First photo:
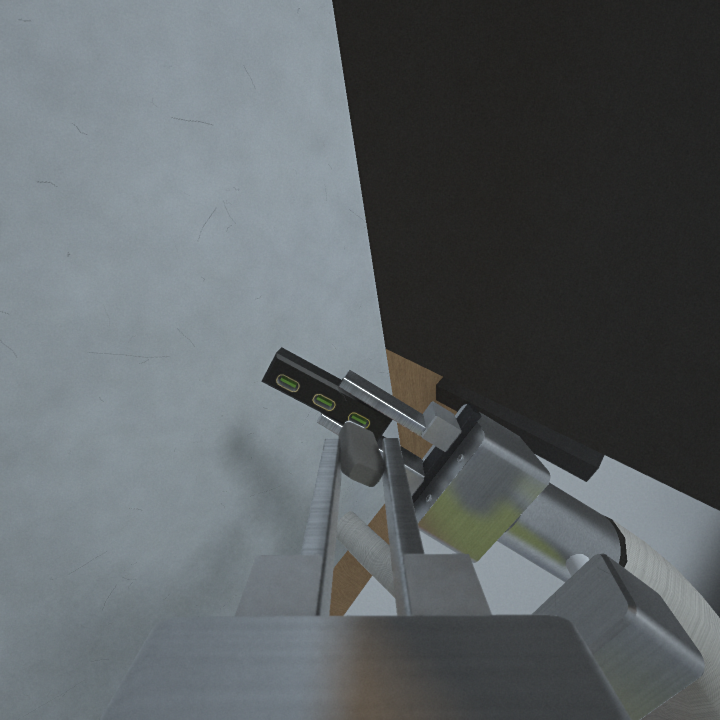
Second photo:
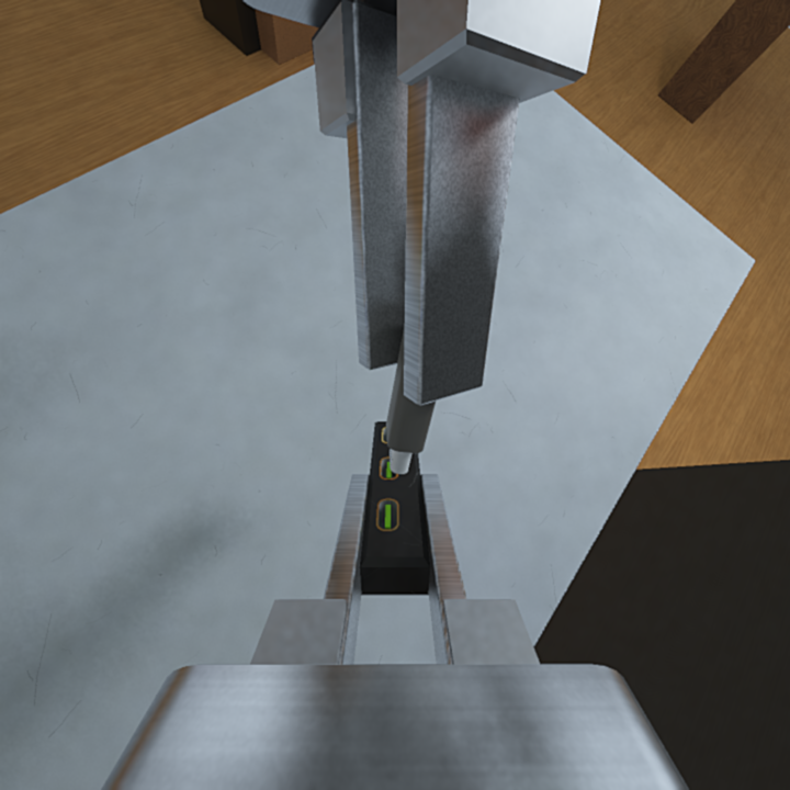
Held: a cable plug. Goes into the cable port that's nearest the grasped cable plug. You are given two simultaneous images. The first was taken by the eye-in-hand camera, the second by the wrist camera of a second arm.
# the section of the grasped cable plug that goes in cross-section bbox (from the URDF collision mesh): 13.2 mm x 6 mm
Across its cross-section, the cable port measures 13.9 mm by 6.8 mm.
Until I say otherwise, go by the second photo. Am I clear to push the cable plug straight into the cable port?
Not yet. Tilt the cable plug's tail end 10° to the left, pivoting on its tip. Turn it 3° clockwise, as seen from its tail end. Shift the cable plug 3.8 mm to the left and 5.1 mm toward the viewer. Then slide it straight in.
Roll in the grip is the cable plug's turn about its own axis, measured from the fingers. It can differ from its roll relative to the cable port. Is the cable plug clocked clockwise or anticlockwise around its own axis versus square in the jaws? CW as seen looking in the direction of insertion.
clockwise
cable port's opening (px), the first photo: (358, 420)
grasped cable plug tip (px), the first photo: (354, 428)
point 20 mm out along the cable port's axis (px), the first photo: (358, 437)
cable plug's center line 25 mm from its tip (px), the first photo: (358, 446)
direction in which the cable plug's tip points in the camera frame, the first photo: [-0.10, -0.16, 0.98]
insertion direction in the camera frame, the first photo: [0.00, -0.29, 0.96]
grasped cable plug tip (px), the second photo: (398, 461)
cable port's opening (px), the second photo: (387, 514)
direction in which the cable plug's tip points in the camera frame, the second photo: [-0.17, 0.87, 0.46]
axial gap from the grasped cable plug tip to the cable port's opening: 19.8 mm
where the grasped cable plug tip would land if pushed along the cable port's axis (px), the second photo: (398, 503)
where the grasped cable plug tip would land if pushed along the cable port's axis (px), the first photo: (355, 412)
